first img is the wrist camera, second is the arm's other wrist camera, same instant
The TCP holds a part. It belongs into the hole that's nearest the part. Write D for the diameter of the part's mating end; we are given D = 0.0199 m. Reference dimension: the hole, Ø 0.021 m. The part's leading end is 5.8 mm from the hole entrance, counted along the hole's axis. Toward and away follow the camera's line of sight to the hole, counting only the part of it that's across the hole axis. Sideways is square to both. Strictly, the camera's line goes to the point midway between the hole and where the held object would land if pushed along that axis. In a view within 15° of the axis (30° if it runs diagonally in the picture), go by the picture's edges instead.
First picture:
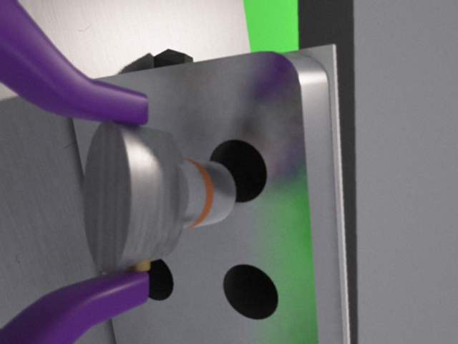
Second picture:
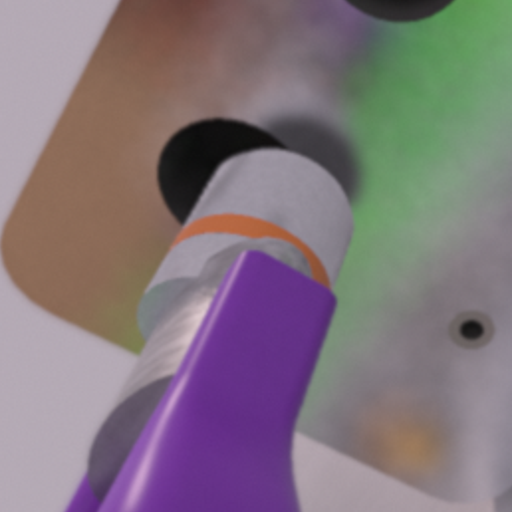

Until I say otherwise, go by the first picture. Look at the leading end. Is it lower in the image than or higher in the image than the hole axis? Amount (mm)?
1.9 mm lower
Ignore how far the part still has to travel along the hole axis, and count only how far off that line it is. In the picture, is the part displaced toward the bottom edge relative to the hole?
Yes
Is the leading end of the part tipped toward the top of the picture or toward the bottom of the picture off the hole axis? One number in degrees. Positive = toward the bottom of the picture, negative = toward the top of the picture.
13
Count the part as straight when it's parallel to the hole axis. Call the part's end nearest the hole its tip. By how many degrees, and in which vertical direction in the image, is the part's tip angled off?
13° down
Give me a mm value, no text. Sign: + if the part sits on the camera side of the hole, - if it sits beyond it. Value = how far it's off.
-8.4
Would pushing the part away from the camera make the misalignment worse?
Yes
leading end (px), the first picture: (211, 192)
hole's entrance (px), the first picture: (236, 171)
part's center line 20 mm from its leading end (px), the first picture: (174, 193)
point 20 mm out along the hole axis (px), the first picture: (205, 188)
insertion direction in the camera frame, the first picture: [0.45, -0.24, 0.86]
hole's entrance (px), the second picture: (233, 187)
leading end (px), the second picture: (288, 202)
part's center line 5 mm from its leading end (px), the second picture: (278, 223)
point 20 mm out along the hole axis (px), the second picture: (201, 250)
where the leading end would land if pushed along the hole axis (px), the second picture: (294, 186)
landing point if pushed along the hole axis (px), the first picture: (220, 187)
